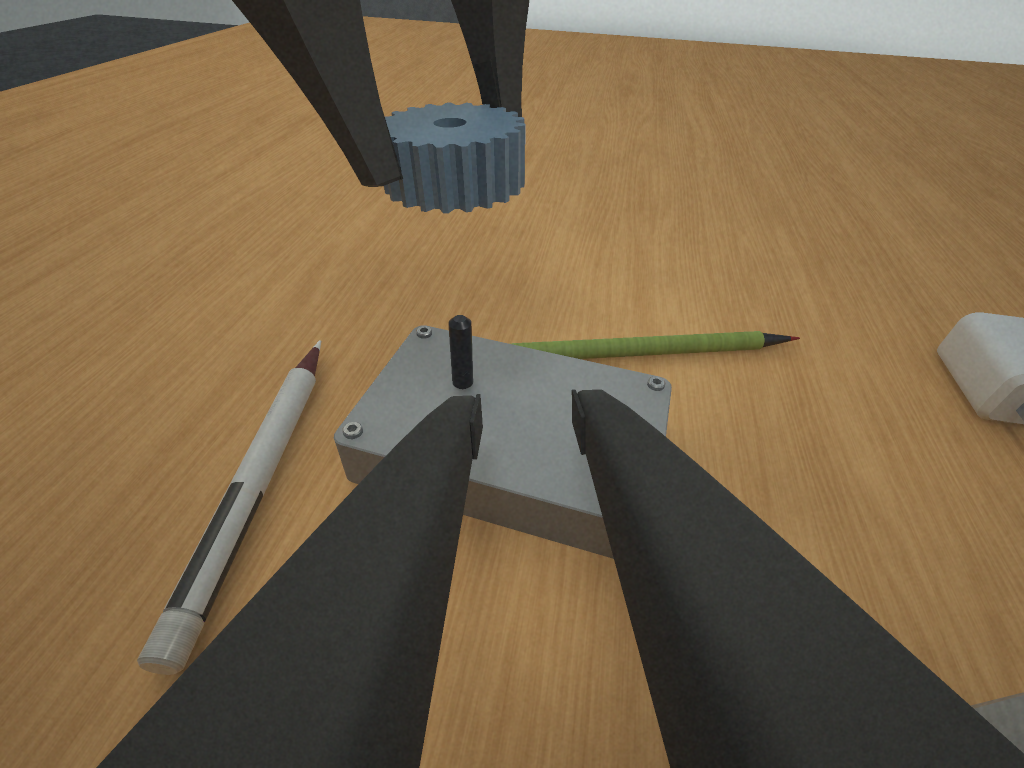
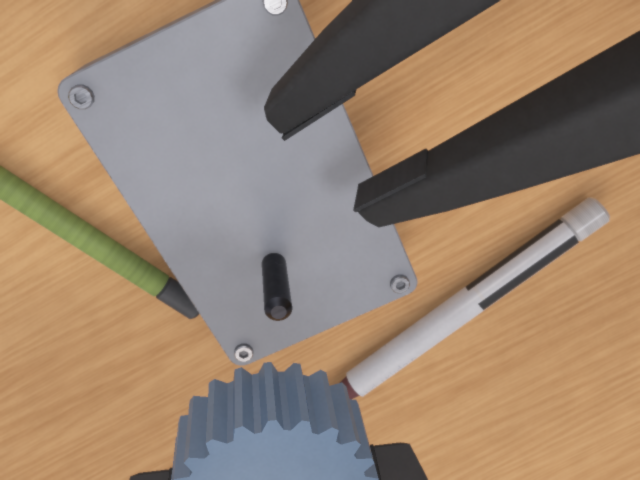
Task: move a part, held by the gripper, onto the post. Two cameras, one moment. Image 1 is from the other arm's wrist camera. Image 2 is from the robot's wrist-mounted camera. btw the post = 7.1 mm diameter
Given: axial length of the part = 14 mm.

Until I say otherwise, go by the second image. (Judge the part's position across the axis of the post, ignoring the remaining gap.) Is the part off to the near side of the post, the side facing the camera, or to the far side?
far
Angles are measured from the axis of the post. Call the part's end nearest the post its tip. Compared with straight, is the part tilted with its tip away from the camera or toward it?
It's tilted with its tip toward the camera.
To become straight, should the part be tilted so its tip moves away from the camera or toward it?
It should be tilted so its tip moves away from the camera.
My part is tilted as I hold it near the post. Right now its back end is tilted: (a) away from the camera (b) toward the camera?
a
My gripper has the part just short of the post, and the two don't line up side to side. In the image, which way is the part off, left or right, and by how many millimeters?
Left, 4 mm
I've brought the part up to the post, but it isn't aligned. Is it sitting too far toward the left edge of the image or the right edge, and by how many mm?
The left edge, 4 mm
